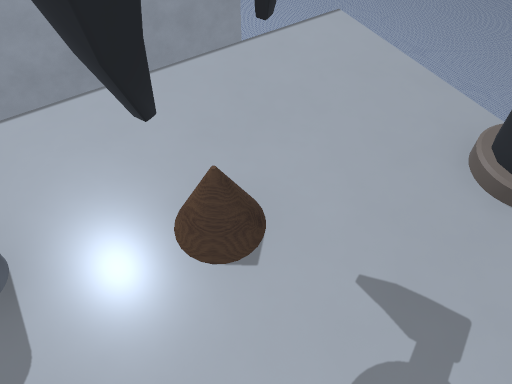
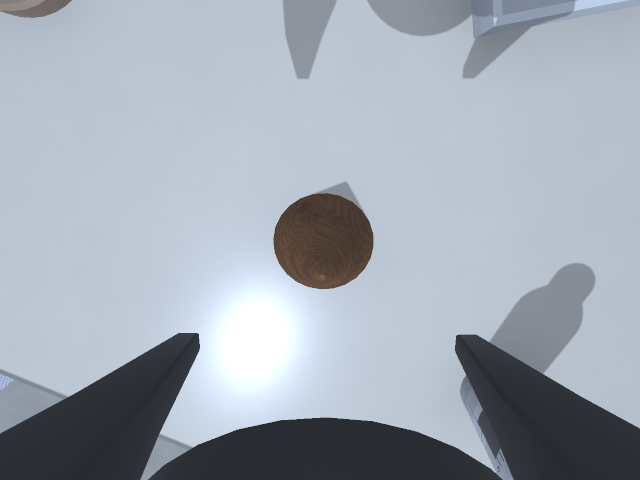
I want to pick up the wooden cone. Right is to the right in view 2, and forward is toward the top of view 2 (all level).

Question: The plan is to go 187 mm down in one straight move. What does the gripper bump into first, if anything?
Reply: The table
